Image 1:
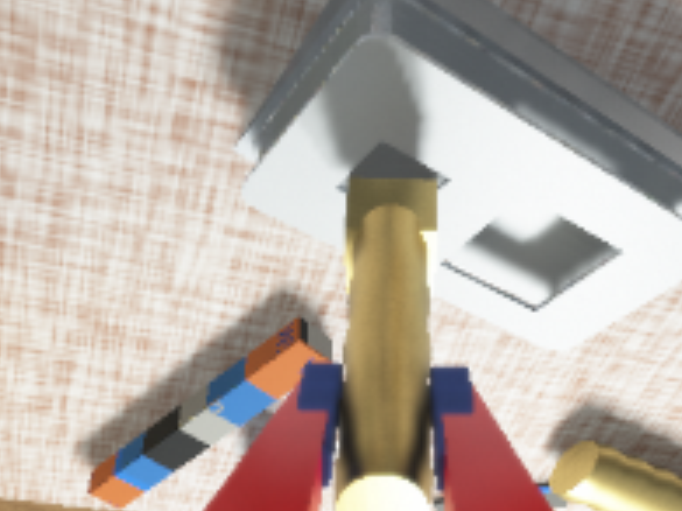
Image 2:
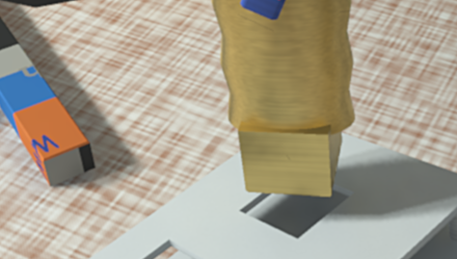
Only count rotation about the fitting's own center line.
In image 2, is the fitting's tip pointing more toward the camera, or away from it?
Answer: Away

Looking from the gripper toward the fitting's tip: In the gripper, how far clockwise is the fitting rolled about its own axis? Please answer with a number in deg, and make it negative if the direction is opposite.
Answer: 0
